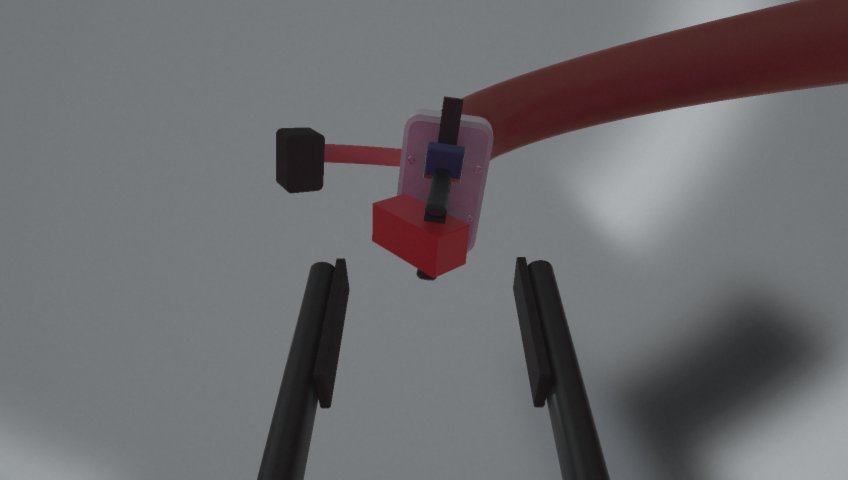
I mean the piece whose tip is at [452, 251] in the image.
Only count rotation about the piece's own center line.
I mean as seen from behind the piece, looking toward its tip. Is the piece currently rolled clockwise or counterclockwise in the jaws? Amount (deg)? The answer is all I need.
5° clockwise
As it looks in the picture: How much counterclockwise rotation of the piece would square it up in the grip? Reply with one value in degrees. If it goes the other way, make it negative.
-5
